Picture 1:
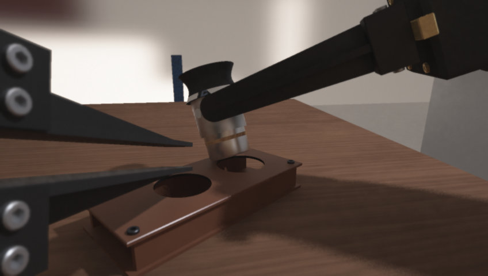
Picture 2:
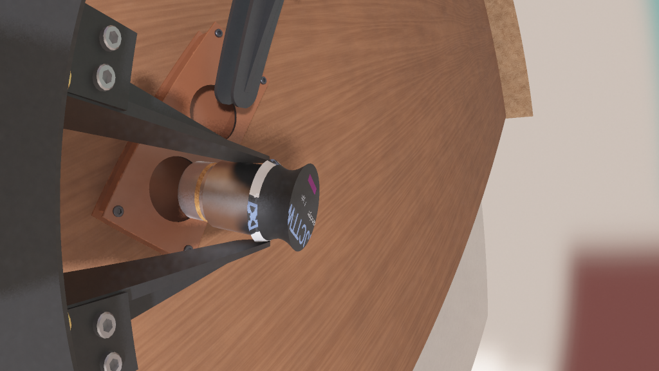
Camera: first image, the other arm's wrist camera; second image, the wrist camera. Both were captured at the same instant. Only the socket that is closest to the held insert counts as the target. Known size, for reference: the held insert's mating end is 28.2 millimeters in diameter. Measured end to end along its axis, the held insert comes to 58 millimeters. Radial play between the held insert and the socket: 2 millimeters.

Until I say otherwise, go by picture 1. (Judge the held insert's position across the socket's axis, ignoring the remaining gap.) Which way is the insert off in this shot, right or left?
It's off to the left.
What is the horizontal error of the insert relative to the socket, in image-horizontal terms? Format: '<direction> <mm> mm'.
left 7 mm
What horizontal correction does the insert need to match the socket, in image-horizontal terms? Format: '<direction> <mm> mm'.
right 7 mm
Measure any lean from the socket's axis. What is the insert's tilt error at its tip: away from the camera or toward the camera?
The tip is off by 15° toward the camera.
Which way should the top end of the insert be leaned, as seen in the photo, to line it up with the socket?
Right
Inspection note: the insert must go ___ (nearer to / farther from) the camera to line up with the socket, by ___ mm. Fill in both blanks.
Nearer to, 2 mm
